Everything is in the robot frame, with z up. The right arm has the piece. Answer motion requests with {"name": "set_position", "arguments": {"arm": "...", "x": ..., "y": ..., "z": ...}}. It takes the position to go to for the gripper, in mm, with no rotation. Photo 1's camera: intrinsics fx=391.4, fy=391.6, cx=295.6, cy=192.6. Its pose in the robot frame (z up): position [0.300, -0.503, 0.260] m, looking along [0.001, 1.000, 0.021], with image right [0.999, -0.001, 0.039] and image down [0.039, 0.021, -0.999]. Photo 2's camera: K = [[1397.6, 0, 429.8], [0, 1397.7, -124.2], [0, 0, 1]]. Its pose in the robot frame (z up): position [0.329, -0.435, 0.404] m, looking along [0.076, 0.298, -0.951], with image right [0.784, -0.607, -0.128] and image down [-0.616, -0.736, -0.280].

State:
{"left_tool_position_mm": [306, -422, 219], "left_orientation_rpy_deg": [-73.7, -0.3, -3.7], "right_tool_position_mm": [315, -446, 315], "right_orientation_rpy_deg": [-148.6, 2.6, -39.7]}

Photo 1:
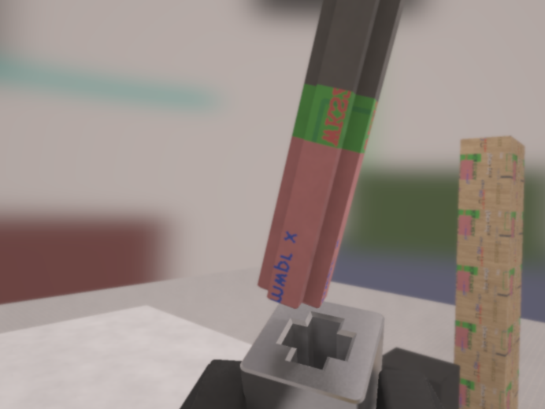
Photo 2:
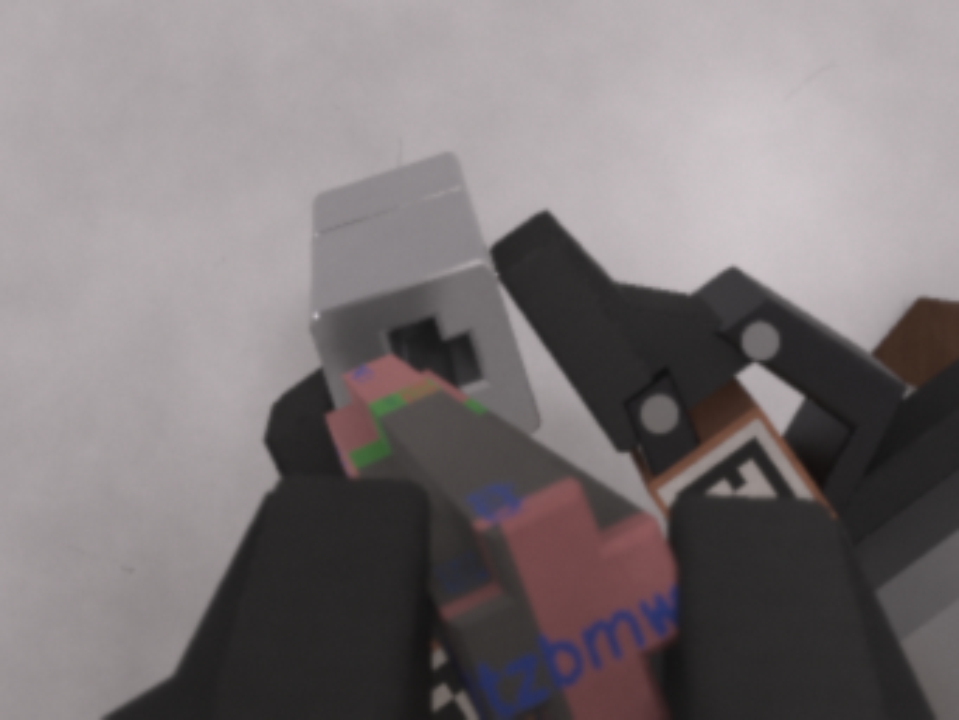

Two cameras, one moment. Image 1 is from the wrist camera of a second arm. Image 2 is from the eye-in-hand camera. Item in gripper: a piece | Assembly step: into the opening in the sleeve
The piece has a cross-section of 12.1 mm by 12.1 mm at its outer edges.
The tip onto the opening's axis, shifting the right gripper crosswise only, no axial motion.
{"name": "set_position", "arguments": {"arm": "right", "x": 319, "y": -448, "z": 314}}
